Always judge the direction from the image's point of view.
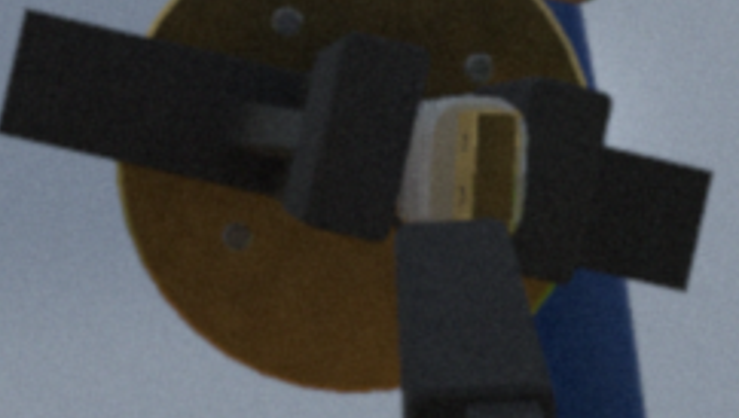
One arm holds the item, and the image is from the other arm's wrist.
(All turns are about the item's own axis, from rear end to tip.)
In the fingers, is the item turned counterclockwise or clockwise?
counterclockwise
